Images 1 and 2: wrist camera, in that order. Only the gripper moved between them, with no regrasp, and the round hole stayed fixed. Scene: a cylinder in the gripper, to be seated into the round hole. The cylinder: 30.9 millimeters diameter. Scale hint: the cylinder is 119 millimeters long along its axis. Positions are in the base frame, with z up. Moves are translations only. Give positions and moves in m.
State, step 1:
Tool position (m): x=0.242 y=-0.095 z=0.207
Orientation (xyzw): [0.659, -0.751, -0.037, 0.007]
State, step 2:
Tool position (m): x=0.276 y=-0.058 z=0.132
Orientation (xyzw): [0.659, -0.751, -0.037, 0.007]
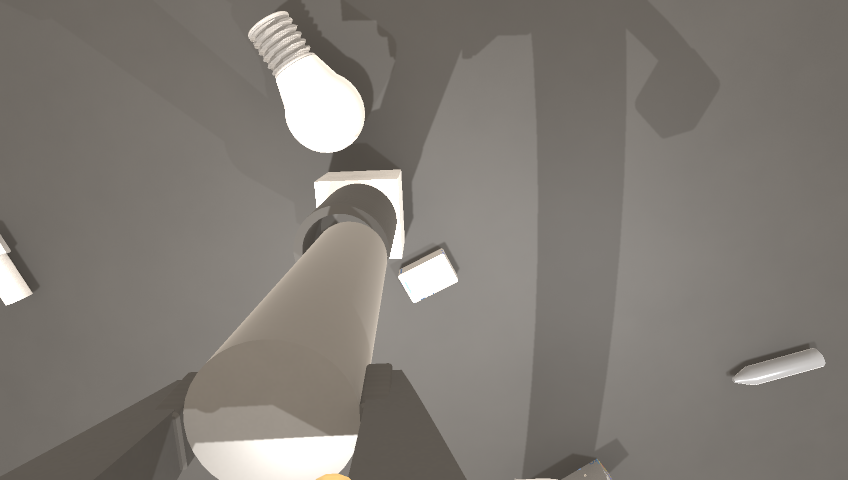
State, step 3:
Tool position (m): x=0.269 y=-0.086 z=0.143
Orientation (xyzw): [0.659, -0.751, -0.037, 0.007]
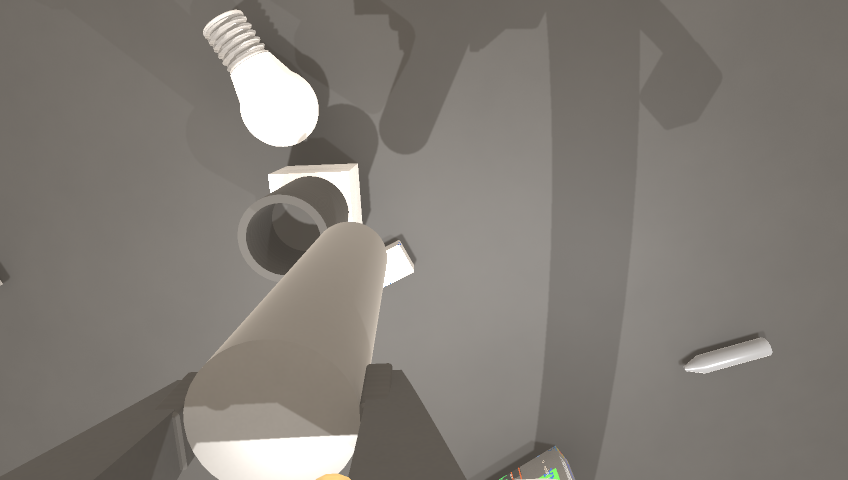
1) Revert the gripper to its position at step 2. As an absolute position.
x=0.276 y=-0.058 z=0.132

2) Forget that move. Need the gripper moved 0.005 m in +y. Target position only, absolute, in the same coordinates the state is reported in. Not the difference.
x=0.269 y=-0.081 z=0.143
